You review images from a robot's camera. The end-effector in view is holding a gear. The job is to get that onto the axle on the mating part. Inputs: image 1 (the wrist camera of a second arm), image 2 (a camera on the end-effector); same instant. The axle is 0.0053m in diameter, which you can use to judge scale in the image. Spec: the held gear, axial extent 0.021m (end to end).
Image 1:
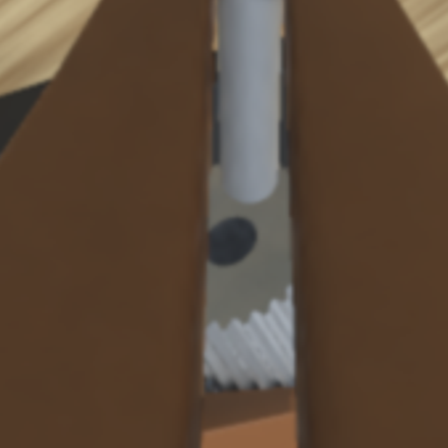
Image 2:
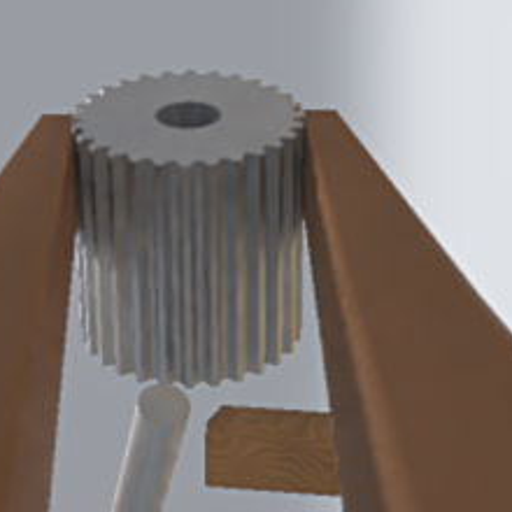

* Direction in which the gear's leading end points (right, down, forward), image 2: [0.01, 0.92, 0.39]
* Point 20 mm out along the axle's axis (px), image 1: x=249, y=262
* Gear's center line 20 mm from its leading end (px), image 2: x=188, y=130
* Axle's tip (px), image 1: x=249, y=176
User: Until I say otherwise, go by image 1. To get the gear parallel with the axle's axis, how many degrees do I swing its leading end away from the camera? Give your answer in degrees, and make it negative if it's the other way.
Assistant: -12
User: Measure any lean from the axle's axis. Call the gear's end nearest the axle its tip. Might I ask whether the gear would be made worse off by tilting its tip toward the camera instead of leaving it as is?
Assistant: No
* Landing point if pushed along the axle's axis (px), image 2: x=166, y=422
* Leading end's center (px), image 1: x=230, y=241
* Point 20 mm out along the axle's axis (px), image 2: x=196, y=280
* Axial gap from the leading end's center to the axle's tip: 15.6 mm
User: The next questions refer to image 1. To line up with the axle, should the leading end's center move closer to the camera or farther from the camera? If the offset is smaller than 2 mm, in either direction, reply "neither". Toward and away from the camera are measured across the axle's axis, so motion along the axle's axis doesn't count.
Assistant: neither
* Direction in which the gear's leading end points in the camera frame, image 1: [-0.35, -0.70, -0.62]
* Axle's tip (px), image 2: x=164, y=405
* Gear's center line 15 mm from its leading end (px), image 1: x=280, y=320
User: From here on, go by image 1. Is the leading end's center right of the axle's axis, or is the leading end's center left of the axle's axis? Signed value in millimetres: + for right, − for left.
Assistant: -1.9
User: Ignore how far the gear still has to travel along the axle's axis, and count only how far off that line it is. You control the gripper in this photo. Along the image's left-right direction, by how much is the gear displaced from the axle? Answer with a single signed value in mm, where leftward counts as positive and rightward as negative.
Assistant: +1.9 mm
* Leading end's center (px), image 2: x=191, y=326
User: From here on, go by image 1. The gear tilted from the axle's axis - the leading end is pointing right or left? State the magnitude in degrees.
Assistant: Left, 20 deg
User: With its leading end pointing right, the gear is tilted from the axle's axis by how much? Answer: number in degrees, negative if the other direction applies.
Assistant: -20
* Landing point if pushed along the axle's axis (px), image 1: x=228, y=173
